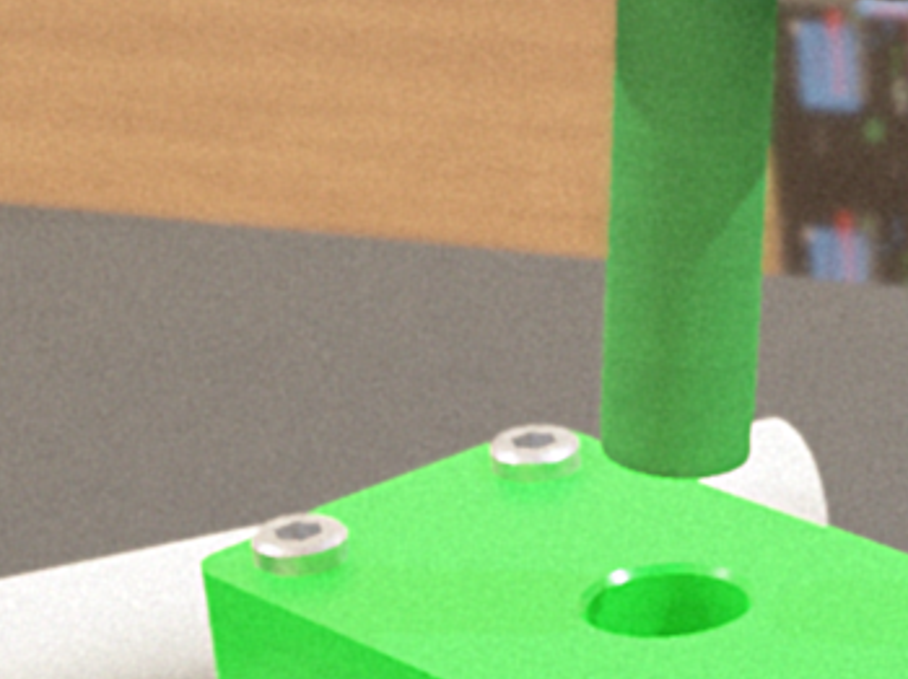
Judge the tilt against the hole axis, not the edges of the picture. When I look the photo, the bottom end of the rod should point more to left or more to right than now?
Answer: right
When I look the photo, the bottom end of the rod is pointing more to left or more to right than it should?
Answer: left
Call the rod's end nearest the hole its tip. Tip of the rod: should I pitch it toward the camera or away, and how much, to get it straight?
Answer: Toward, 1.8°
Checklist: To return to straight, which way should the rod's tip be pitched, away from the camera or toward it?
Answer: The tip should be pitched 1.8° toward the camera.
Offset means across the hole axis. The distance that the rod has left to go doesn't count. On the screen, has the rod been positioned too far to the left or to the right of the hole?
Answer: It has been positioned too far to the right.
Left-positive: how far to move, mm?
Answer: 1.4 mm
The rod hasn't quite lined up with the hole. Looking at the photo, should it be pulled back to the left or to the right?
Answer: It should be pulled back to the left.
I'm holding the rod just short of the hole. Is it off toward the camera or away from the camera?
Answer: It's off toward the camera.
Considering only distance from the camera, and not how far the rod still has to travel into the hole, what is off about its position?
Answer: It is too close to the camera
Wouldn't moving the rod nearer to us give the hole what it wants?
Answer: No
